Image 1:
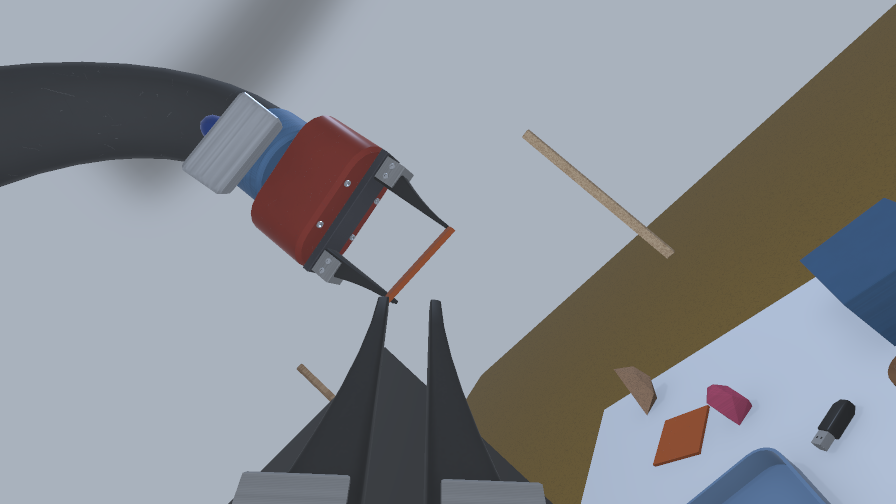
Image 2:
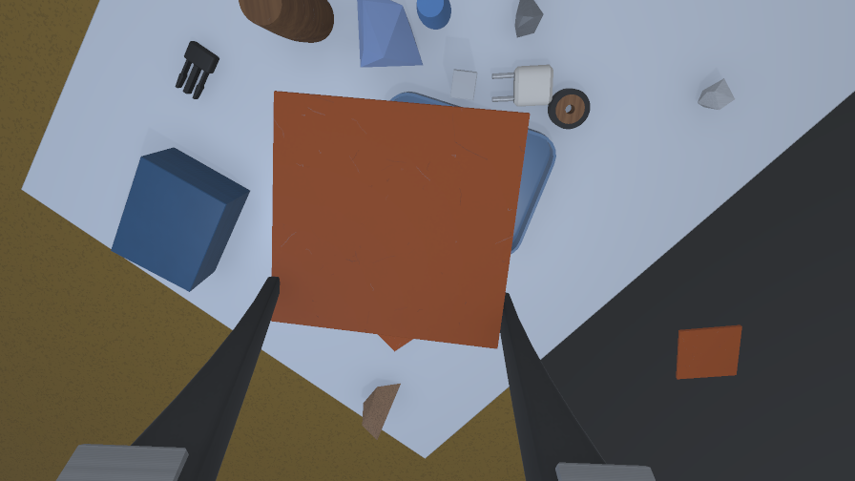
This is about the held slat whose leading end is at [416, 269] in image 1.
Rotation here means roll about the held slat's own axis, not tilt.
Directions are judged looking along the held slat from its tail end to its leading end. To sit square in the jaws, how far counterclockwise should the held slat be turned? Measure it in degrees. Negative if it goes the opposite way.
-8
